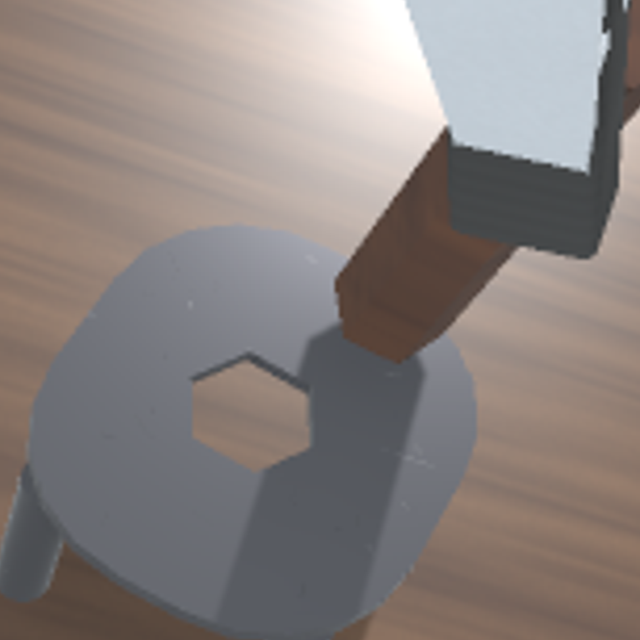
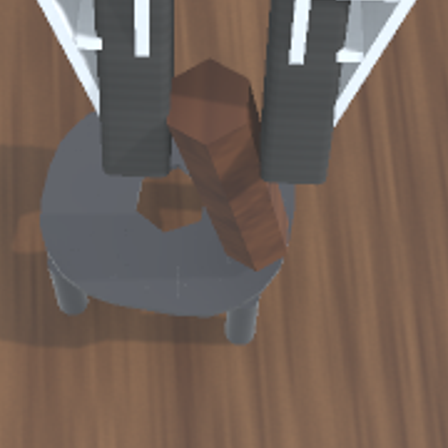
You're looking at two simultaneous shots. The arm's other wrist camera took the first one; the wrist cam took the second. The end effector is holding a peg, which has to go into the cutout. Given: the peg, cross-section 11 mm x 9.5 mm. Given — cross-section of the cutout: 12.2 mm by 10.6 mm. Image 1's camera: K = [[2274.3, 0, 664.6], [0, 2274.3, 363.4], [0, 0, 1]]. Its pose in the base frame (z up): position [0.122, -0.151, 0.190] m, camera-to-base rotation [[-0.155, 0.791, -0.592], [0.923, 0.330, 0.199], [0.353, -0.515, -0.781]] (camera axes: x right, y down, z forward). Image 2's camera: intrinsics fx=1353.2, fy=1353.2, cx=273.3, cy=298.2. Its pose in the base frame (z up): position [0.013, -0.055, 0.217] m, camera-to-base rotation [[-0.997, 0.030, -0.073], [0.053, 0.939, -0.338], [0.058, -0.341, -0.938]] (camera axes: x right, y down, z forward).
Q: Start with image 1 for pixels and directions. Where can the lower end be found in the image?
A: (389,307)
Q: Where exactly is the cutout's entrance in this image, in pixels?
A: (252,411)
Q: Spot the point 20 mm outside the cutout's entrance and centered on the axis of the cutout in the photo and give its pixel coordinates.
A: (305,286)
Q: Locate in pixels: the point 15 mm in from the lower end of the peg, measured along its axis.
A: (441,241)
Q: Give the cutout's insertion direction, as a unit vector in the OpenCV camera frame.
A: [-0.35, 0.52, 0.78]
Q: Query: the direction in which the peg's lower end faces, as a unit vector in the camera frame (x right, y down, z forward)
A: [-0.40, 0.35, 0.85]
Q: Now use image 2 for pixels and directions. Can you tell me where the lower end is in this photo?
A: (257,237)
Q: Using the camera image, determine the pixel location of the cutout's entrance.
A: (171,197)
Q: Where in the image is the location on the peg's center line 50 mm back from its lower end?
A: (212,114)
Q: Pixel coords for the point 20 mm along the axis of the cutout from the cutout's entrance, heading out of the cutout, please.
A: (169,141)
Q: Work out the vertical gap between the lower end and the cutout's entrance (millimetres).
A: 3 mm
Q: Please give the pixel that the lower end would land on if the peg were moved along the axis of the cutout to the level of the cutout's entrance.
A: (256,245)
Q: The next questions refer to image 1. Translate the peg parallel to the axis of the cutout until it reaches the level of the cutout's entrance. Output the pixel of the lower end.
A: (380,326)
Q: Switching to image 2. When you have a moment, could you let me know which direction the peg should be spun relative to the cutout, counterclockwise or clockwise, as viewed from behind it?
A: Clockwise
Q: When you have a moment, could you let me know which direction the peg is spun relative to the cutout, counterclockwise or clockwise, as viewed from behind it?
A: Counterclockwise
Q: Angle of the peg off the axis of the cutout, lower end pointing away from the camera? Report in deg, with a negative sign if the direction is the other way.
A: 6
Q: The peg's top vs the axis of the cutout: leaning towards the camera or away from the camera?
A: Towards
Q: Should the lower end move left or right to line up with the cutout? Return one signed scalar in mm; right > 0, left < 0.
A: -14
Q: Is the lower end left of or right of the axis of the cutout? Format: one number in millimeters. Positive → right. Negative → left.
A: 14
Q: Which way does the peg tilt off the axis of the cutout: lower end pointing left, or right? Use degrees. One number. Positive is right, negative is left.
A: 9
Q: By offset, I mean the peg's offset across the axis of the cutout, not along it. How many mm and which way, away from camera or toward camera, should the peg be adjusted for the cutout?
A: 8 mm away from the camera.
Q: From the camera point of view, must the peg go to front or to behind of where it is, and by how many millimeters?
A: To behind, 8 mm
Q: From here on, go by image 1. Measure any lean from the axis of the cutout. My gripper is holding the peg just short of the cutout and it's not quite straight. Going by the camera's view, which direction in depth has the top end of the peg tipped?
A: Toward the camera
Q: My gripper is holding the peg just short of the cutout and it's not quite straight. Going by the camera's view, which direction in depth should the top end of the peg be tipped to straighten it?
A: Away from the camera
